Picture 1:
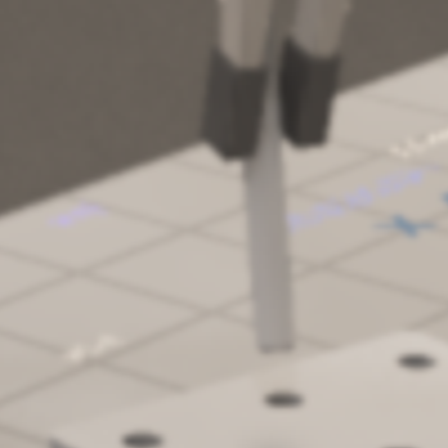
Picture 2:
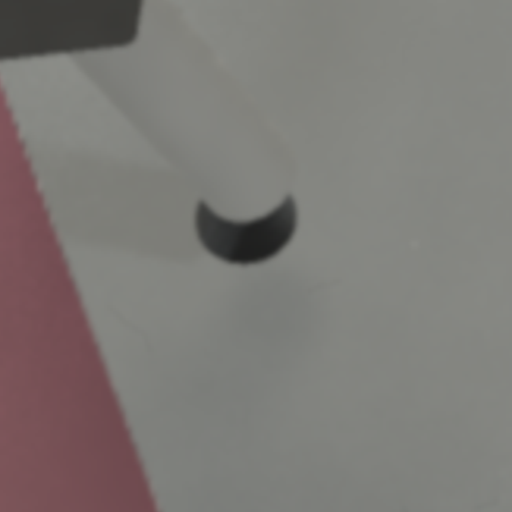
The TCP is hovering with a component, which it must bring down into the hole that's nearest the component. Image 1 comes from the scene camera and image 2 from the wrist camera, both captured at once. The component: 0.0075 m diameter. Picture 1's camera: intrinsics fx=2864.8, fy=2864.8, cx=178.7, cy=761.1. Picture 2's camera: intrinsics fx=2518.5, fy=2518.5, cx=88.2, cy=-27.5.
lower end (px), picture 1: [276, 351]
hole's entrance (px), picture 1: [284, 400]
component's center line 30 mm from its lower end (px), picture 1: [264, 185]
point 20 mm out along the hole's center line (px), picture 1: [286, 297]
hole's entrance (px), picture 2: [245, 218]
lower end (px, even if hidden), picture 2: [254, 180]
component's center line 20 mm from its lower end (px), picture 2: [139, 50]
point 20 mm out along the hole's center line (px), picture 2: [219, 88]
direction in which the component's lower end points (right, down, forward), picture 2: [0.44, 0.50, 0.75]
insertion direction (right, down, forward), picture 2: [0.15, 0.54, 0.83]
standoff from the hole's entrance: 10.5 mm
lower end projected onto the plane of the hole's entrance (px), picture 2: [267, 244]
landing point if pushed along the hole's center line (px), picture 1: [274, 404]
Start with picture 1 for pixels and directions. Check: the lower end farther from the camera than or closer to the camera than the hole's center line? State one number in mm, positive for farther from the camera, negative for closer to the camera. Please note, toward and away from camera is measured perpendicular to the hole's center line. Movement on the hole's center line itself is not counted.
-2.3
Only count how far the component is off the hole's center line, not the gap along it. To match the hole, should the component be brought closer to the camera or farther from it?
Farther
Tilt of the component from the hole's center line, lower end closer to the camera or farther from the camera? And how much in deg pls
closer, 17 degrees
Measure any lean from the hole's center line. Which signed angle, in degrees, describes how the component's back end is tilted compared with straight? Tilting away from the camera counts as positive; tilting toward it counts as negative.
+17°
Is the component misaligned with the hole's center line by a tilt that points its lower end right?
yes
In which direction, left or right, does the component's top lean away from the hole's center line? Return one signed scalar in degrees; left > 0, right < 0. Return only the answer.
6
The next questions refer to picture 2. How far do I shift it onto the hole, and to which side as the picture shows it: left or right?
1.2 mm to the left
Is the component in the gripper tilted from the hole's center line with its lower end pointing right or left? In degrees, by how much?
right, 17 degrees
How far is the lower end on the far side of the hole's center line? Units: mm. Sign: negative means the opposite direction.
-2.6
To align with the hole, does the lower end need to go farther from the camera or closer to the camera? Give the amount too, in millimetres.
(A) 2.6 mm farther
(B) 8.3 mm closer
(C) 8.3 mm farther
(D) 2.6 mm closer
A
